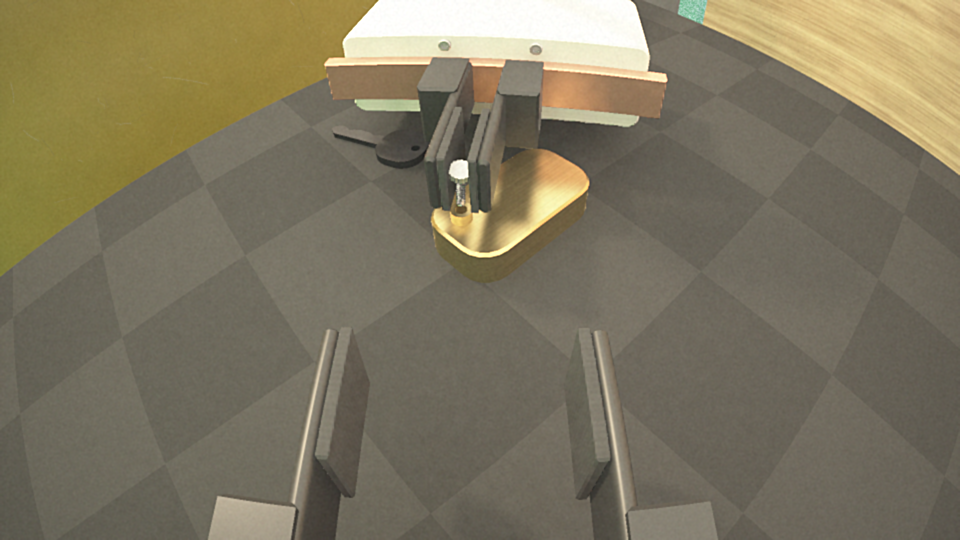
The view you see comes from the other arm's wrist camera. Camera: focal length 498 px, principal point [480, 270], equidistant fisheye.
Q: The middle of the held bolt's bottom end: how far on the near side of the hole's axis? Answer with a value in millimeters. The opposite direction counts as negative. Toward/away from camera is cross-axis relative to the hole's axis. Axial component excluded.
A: -1
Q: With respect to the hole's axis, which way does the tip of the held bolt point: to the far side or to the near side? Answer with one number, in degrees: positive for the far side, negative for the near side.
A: 11
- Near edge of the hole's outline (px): [461, 213]
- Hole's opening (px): [461, 209]
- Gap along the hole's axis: 3 mm
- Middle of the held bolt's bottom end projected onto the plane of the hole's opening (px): [461, 208]
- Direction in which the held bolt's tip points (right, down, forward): [-0.03, 0.48, 0.88]
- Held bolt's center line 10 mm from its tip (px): [460, 182]
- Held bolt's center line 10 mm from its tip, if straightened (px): [458, 178]
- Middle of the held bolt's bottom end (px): [460, 202]
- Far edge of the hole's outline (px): [460, 205]
